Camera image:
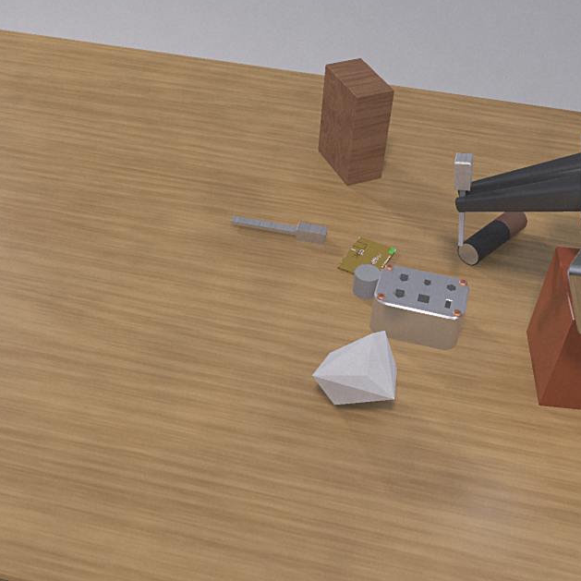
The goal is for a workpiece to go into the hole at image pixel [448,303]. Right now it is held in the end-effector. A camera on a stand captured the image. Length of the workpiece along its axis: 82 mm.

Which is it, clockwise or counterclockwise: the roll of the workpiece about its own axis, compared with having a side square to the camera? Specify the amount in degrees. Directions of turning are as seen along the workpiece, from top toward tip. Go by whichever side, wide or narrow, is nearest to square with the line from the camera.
Hard to tell from this view: probably between 33 degrees clockwise and 0 degrees. A closer look or another angle would help.
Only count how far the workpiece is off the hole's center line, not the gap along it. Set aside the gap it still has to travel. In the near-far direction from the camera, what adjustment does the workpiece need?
Move it nearer the camera.
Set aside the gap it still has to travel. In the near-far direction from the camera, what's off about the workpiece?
It's too far from the camera.
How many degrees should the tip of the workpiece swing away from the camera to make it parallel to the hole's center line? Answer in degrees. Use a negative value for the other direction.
-9
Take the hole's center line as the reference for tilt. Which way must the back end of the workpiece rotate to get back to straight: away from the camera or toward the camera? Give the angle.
Away from the camera, 9°
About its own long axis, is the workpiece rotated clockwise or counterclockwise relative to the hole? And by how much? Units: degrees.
Unclear from this view: somewhere between 25 degrees clockwise and 8 degrees counterclockwise. A closer look or another angle would help.
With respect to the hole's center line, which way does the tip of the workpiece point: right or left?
right
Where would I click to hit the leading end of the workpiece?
(461, 242)
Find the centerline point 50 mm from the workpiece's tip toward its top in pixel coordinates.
(462, 192)
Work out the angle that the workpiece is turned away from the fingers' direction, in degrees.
76 degrees
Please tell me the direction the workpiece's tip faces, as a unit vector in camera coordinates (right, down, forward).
[0.17, 0.64, 0.75]
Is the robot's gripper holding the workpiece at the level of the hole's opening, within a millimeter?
no
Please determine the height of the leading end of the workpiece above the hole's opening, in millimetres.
23.5 mm
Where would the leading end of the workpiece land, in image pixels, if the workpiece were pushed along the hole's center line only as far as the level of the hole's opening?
(455, 266)
